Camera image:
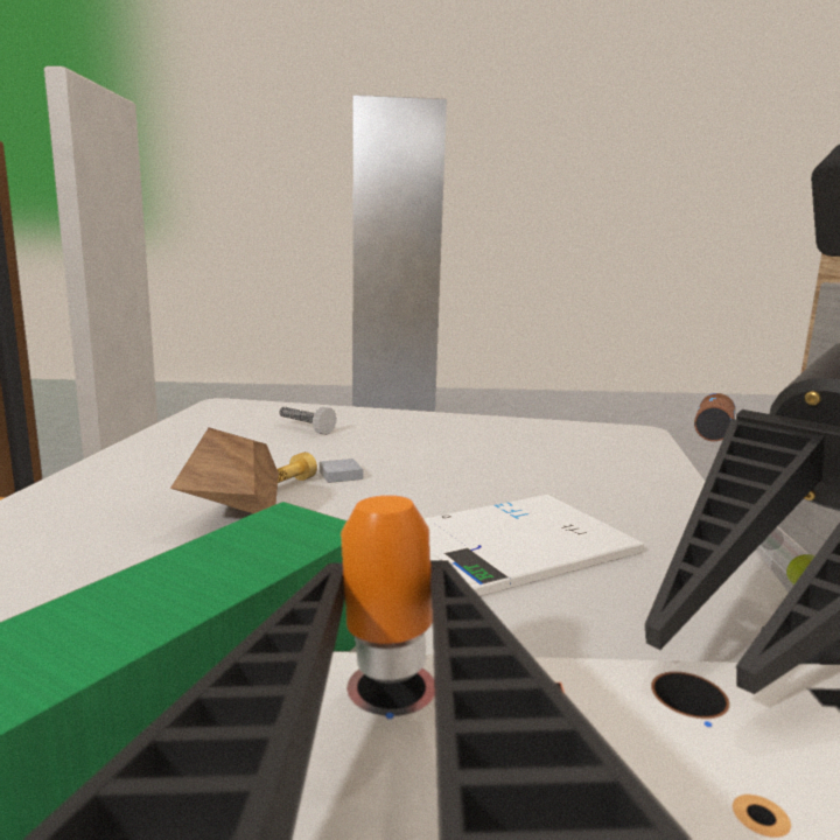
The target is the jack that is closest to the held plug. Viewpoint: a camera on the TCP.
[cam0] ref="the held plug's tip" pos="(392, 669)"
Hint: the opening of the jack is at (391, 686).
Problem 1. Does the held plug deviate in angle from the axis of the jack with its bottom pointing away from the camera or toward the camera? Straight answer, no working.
toward
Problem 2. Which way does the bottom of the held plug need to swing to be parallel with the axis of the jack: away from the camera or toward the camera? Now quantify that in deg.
away, 3°
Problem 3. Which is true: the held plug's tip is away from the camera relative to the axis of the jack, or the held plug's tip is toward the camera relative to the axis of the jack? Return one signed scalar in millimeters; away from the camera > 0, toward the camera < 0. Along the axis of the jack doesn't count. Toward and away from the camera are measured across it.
-1.5
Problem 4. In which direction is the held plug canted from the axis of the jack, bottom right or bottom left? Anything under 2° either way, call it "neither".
right
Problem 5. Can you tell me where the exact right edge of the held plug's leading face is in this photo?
(416, 667)
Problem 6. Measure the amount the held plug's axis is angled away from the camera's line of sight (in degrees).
58°
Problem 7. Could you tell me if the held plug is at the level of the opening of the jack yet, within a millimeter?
no
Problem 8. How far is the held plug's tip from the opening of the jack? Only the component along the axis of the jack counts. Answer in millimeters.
6.5 mm
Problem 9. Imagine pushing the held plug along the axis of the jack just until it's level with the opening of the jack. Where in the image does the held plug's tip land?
(391, 690)
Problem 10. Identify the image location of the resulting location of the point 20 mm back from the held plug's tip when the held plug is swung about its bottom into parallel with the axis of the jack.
(393, 601)
